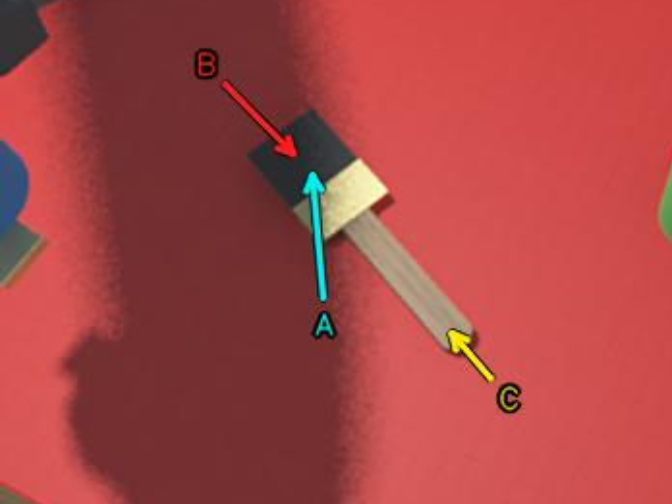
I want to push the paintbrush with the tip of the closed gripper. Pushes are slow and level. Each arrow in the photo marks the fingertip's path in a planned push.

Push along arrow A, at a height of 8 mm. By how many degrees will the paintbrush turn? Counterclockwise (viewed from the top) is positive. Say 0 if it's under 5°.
-22
